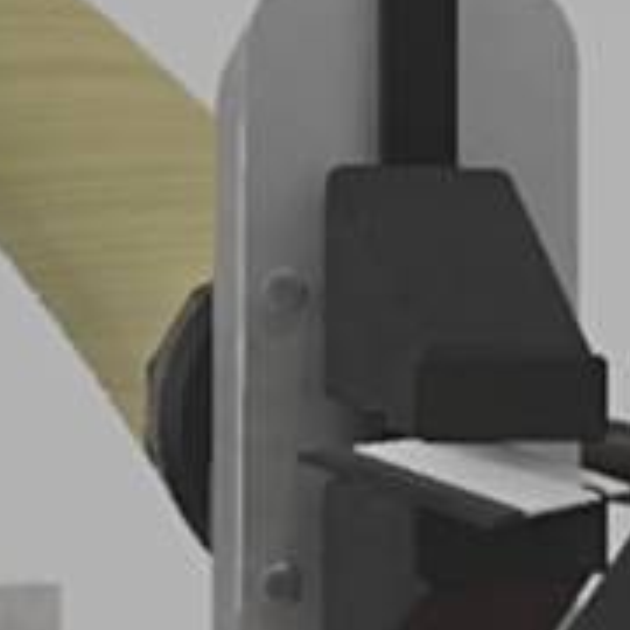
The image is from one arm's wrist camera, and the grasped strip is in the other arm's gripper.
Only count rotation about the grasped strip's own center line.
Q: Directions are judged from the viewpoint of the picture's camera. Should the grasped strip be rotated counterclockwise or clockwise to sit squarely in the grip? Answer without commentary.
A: Counterclockwise
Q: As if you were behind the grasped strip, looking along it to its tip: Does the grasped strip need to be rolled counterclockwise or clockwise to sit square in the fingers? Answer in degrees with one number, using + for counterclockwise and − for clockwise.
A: -18
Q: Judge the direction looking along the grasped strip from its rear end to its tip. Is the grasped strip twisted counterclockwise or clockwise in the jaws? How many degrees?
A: 18° counterclockwise
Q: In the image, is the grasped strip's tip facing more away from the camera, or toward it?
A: Toward
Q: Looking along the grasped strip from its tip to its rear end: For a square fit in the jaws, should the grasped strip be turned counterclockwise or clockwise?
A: Counterclockwise
